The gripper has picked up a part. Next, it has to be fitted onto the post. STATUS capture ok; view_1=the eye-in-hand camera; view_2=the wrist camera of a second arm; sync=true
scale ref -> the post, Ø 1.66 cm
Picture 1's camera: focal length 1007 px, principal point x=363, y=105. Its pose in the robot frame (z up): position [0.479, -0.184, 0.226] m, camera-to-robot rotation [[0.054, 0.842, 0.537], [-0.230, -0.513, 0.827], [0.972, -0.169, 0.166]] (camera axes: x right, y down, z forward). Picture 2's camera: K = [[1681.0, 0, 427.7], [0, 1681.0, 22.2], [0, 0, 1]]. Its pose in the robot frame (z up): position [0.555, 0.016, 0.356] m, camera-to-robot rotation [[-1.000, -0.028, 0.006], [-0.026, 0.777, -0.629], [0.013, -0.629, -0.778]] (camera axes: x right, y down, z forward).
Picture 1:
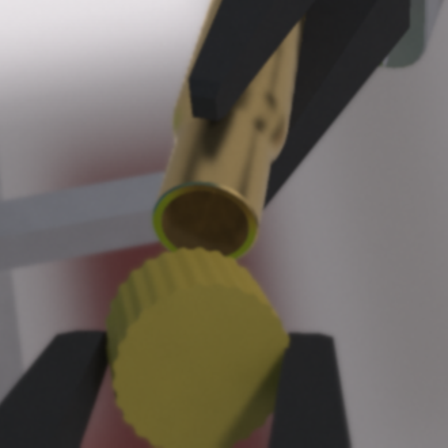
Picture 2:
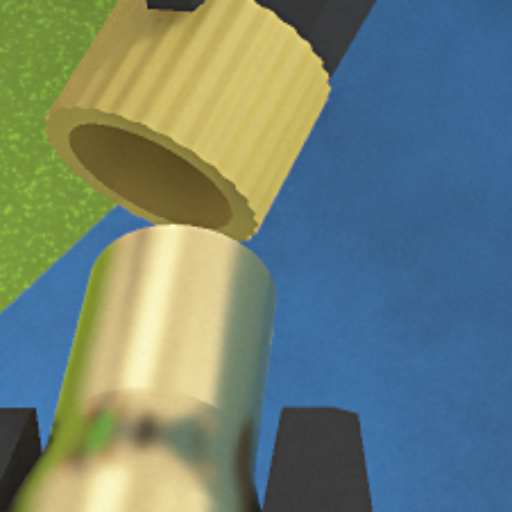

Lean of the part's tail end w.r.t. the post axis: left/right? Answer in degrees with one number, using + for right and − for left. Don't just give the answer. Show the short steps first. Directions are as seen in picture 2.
Leading end at x=150, y=178
10 mm back along its center line: x=197, y=95
If it were straight, that would be at x=165, y=112
The difference has a component of 28.7 px right
At about 10.03 px/mm, that's 28.7 / 10.03 = 2.9 mm
Its tail end leans asin(2.9 / 10) = 17° that way, so its leading end points left
So: 17

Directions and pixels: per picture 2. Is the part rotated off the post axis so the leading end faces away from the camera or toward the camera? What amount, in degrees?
away, 26 degrees

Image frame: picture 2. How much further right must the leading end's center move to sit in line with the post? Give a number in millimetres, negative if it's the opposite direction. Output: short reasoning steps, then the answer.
Leading end at x=150, y=178, post at x=183, y=290
Gap along the axis ≈ 15.8 mm
Pushed straight on, it lands at x=123, y=295
Its miss has a component of 58.4 px left
Scale that way ≈ 11.33 px/mm
Offset = 58.4 / 11.33 = 5.2 mm
So: 5.2
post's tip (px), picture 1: x=205, y=225
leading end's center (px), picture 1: x=187, y=325
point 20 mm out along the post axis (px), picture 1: x=182, y=318
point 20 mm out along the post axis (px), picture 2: x=211, y=144
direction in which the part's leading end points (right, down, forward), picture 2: [-0.39, 0.78, -0.49]
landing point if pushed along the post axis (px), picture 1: x=204, y=252
